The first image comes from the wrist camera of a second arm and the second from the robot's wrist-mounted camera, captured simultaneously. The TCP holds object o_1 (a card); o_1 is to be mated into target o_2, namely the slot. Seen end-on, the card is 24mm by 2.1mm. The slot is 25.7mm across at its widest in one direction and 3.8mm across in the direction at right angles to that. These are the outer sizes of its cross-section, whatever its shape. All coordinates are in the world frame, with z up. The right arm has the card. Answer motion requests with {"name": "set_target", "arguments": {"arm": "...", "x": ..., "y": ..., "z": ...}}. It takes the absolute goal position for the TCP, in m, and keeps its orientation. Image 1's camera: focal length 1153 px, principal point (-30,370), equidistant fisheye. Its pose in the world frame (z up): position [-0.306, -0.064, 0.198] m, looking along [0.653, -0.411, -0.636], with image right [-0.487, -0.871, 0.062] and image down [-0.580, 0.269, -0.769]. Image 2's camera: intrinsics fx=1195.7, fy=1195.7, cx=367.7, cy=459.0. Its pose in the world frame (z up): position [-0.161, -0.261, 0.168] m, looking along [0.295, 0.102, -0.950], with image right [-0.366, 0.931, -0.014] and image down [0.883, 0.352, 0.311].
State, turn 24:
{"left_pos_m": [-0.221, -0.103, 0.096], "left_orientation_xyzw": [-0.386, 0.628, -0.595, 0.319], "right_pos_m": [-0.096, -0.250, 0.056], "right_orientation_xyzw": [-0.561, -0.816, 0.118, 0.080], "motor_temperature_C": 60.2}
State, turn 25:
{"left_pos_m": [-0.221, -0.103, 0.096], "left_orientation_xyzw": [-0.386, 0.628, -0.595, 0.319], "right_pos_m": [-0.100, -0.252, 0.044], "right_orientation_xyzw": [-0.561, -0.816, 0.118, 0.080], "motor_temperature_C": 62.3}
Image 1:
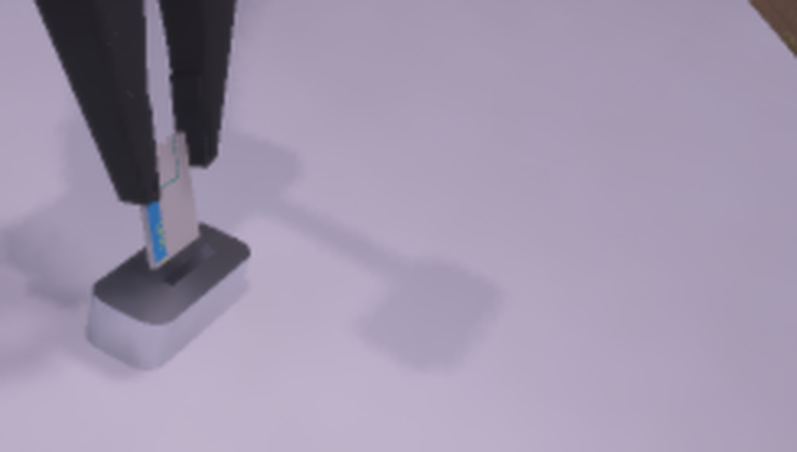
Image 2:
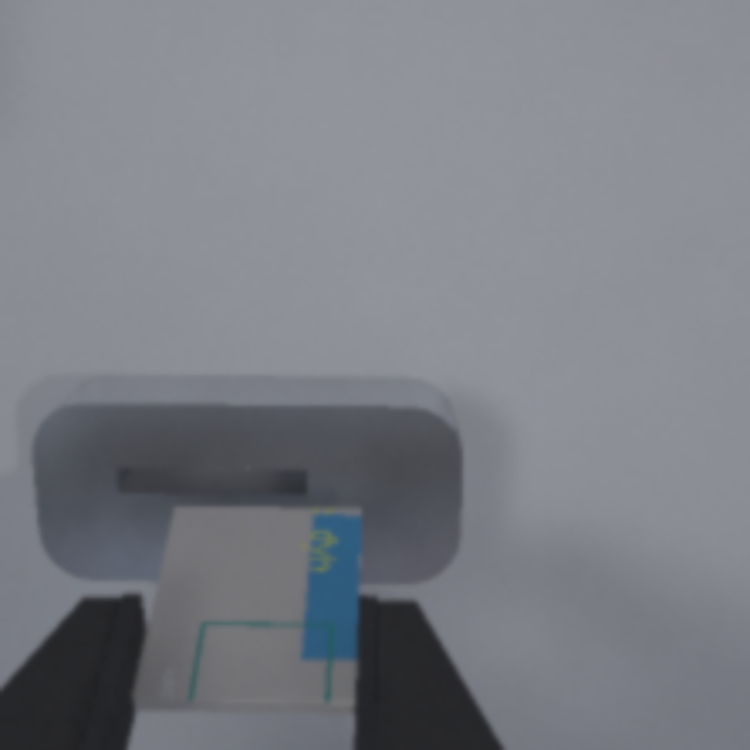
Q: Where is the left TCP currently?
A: [-0.221, -0.103, 0.096]
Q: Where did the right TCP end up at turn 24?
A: [-0.096, -0.250, 0.056]
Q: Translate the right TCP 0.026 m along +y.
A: {"name": "set_target", "arguments": {"arm": "right", "x": -0.100, "y": -0.226, "z": 0.044}}
